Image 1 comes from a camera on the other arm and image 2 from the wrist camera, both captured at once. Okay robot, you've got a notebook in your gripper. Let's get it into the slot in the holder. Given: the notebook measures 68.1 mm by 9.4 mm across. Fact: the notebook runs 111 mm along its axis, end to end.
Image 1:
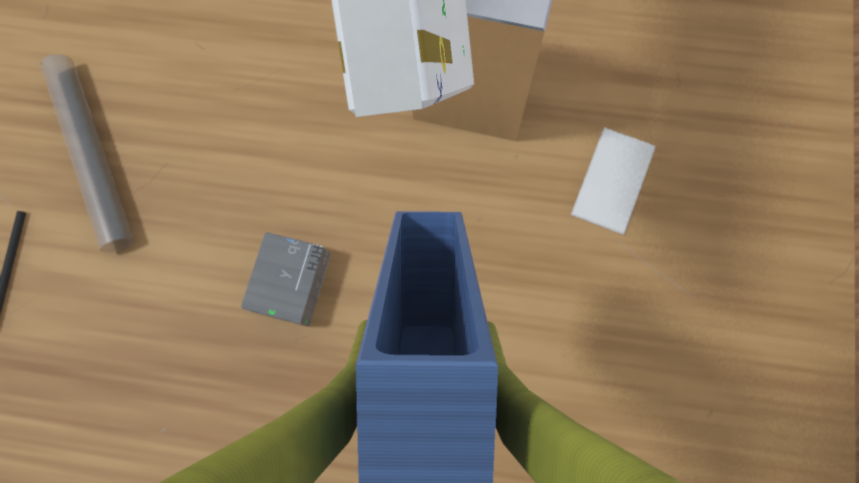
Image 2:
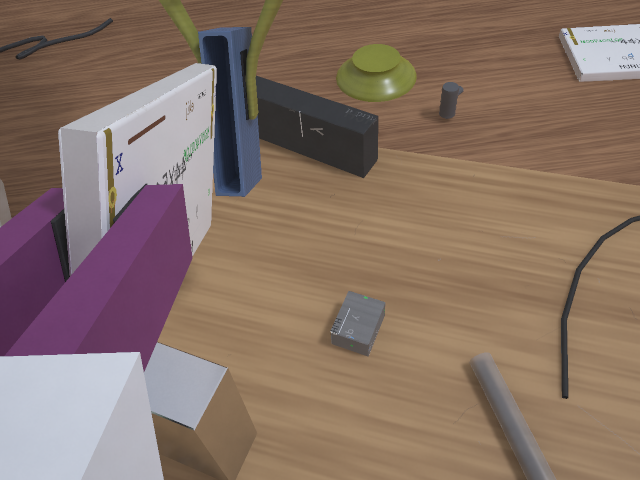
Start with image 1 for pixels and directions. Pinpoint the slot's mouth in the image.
[428, 259]
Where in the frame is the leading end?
[431, 97]
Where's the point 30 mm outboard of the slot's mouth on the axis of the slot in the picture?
[430, 65]
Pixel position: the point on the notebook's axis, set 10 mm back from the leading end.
[423, 33]
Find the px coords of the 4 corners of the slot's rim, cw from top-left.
[402, 212], [454, 212], [480, 355], [373, 354]
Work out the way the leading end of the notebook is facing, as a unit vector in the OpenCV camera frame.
[0.13, 0.96, 0.26]
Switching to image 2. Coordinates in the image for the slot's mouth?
[222, 118]
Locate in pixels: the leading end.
[202, 149]
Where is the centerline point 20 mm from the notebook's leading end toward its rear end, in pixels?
[190, 163]
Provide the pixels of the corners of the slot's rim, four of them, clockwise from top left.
[201, 36], [227, 35], [241, 193], [218, 192]
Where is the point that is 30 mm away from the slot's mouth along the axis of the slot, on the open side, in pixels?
[196, 134]
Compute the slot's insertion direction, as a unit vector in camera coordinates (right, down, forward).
[0.19, -0.40, 0.89]
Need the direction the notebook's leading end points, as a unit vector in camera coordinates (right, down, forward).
[0.06, -0.41, 0.91]
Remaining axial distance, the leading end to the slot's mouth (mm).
25 mm
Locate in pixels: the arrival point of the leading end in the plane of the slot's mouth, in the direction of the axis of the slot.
[223, 135]
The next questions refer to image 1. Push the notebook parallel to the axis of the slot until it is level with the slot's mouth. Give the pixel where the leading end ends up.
[429, 246]
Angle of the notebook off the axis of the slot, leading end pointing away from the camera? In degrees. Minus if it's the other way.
0
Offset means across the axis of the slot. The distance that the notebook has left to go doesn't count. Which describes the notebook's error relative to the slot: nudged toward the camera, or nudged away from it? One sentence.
It's nudged away from the camera.
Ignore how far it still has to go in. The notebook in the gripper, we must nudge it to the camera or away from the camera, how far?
To the camera, 7 mm.
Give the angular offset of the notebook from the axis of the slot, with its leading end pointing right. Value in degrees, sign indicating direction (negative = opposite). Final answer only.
8
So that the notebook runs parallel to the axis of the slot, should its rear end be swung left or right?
right
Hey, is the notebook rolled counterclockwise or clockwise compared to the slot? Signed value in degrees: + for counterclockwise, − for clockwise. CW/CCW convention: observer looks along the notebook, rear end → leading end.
-8
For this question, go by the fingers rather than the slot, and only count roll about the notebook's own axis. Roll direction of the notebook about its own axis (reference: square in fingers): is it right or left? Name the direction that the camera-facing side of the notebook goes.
left
